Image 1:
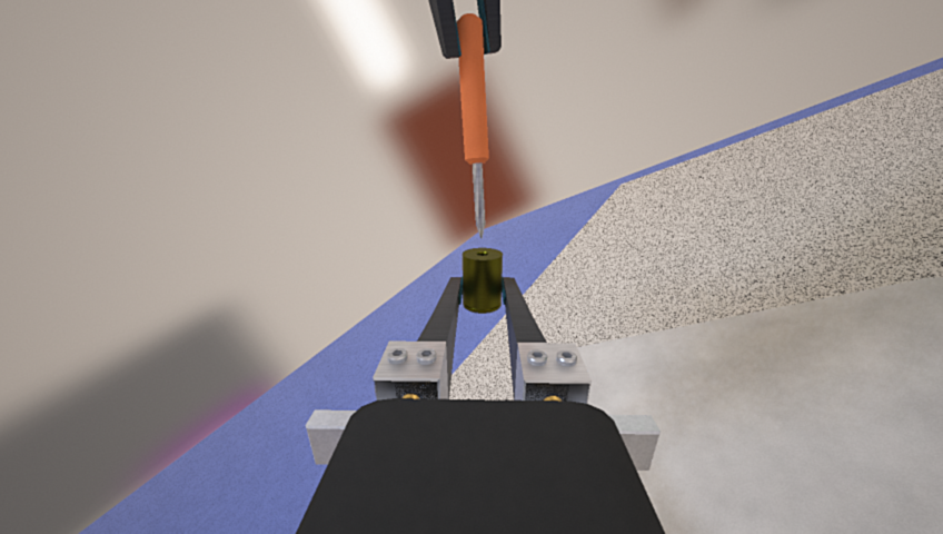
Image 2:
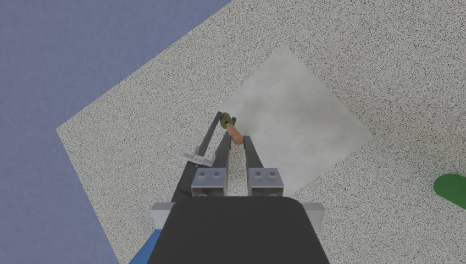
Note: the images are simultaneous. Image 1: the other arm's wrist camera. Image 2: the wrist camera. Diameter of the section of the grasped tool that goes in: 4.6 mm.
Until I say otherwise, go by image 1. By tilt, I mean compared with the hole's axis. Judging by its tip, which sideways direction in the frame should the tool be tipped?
Left
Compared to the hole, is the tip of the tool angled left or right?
Right.
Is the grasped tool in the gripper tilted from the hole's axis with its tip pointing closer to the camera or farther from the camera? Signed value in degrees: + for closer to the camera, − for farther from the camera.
8
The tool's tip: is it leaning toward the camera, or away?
toward
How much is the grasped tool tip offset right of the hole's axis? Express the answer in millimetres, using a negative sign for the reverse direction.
-1
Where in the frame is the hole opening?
[482, 253]
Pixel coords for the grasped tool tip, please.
[481, 238]
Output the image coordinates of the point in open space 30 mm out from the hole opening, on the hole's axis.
[482, 192]
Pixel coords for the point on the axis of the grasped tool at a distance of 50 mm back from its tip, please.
[475, 131]
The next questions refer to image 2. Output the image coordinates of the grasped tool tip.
[227, 123]
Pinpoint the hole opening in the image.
[226, 123]
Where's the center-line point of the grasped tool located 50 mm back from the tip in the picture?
[232, 130]
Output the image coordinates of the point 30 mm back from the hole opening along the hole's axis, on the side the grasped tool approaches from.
[229, 129]
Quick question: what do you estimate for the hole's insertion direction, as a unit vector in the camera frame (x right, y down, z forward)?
[-0.17, -0.39, 0.91]
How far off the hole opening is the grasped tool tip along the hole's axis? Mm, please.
7 mm
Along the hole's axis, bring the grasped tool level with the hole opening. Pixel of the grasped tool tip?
[226, 122]
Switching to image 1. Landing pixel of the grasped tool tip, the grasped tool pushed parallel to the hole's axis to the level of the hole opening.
[481, 252]
